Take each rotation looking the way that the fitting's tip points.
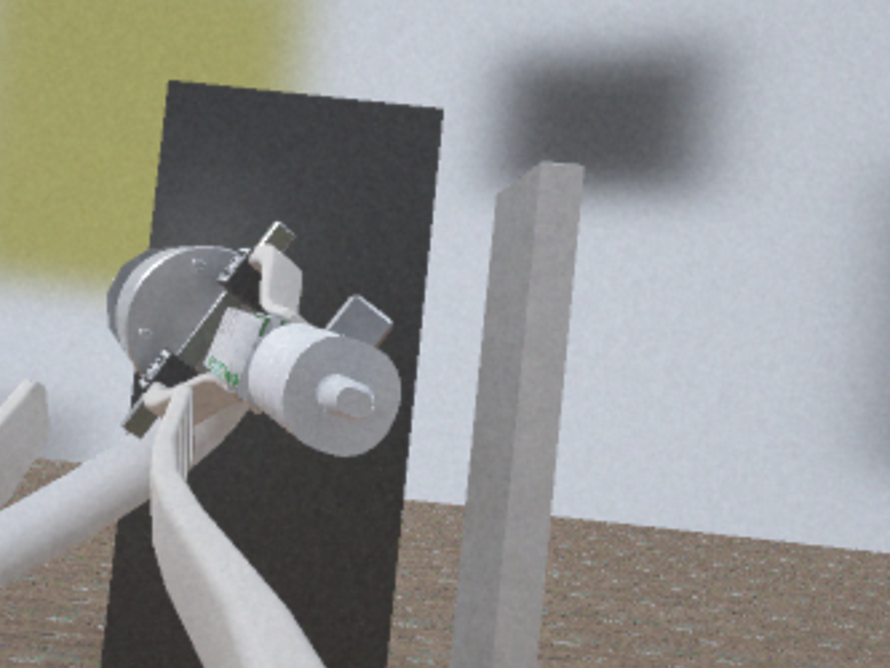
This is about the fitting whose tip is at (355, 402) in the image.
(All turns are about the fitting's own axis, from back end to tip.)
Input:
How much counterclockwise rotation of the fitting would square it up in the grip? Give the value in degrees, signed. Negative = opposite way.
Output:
15.2
